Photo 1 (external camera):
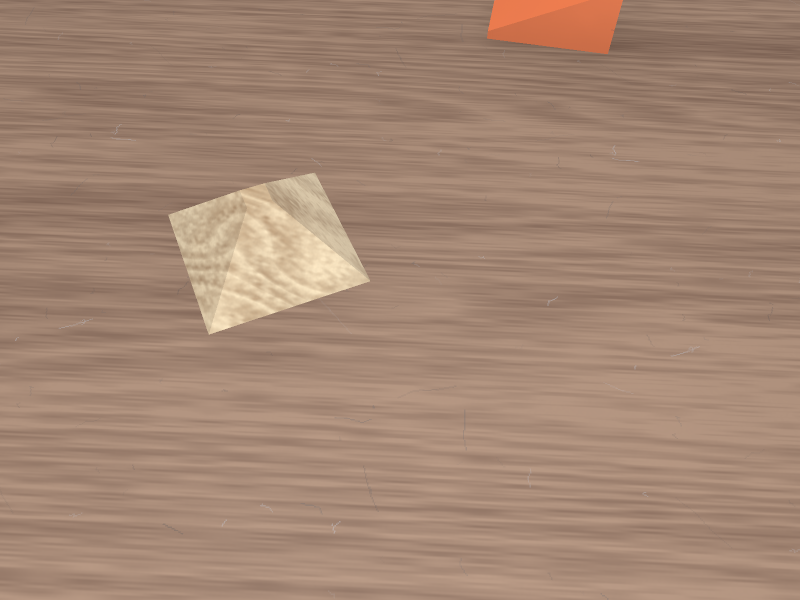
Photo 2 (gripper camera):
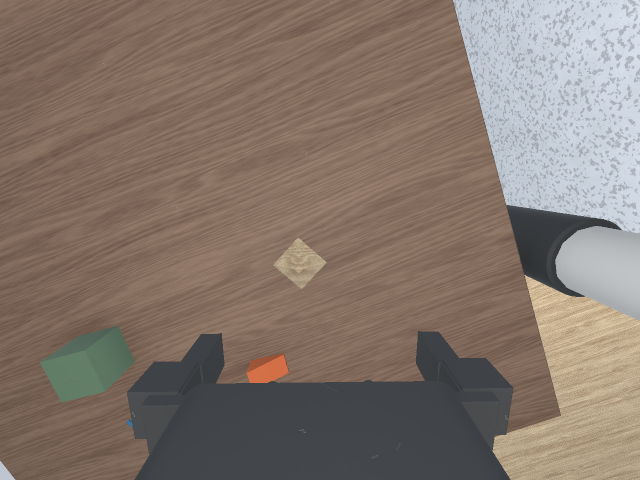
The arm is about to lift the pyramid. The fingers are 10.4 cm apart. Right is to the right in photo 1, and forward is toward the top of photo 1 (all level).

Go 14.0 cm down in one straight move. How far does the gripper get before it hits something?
All the way
